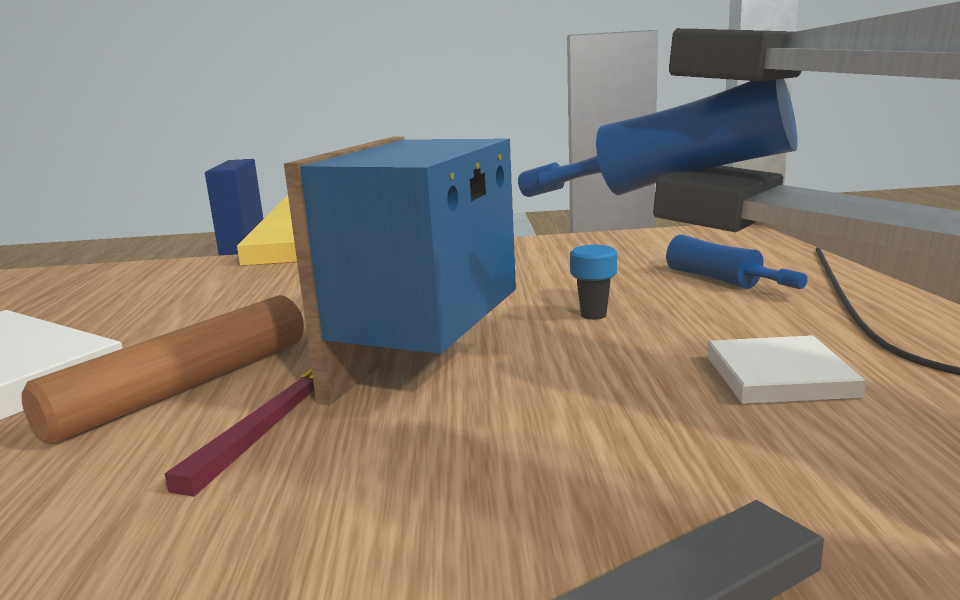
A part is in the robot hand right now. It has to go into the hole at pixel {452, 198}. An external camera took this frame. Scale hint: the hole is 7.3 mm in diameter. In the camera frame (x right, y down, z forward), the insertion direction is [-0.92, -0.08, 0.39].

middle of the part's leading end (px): (523, 185)
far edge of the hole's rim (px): (458, 198)
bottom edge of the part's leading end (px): (526, 196)
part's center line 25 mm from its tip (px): (612, 160)
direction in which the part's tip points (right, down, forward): [-0.82, 0.16, 0.54]
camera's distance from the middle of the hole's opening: 21.7 cm
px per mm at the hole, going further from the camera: 1.5
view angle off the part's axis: 62°
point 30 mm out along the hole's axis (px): (552, 201)
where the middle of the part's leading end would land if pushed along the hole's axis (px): (435, 183)
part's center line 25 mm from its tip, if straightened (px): (618, 186)

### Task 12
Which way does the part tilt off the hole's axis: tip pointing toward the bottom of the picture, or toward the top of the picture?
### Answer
down

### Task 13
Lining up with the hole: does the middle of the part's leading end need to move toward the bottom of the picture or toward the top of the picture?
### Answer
down

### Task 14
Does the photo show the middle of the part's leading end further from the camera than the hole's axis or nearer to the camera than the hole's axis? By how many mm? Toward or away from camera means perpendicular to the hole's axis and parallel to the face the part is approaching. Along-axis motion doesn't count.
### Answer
11 mm nearer

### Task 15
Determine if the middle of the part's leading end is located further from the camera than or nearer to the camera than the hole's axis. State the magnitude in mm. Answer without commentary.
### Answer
11 mm nearer

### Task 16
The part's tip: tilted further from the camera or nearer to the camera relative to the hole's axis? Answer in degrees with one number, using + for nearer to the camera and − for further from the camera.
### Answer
-9
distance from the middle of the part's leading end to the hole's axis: 12 mm
